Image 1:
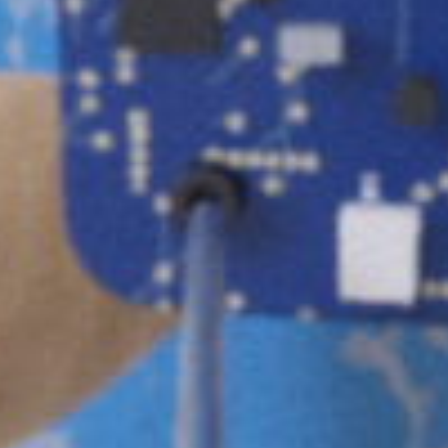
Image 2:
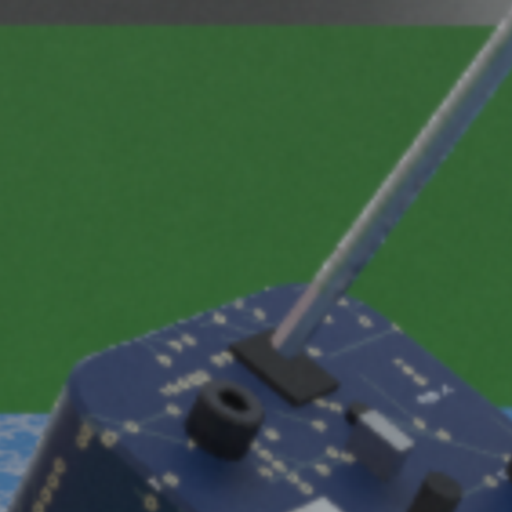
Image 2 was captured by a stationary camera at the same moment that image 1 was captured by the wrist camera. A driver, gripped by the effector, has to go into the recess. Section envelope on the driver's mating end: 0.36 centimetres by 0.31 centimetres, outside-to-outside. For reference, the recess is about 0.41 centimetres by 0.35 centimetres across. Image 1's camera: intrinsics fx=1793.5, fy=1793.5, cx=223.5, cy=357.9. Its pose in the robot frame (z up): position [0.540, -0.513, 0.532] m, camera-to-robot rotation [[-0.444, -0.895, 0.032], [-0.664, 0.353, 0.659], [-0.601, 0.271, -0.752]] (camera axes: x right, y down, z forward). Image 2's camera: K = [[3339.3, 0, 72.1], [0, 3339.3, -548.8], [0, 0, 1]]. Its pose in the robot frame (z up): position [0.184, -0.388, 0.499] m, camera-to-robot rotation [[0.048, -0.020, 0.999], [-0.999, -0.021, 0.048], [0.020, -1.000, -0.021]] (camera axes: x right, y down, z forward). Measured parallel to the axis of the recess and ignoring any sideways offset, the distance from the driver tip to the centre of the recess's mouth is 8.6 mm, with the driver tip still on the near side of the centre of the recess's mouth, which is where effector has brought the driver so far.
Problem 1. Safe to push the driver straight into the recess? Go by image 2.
No. Swing the driver's tail end 8 deg left and 7 deg away from the camera, pivoting on its tip. Move the driver 2 mm left. Then slide it straight in.
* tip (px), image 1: [207, 217]
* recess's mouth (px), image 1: [202, 205]
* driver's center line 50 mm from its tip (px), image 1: [201, 422]
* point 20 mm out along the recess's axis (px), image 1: [163, 258]
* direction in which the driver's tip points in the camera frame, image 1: [0.00, -0.39, 0.92]
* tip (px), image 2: [284, 348]
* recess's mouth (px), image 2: [234, 399]
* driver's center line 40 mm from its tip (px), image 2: [466, 99]
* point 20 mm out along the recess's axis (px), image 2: [304, 256]
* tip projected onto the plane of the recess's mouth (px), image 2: [254, 409]
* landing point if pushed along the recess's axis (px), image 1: [222, 196]
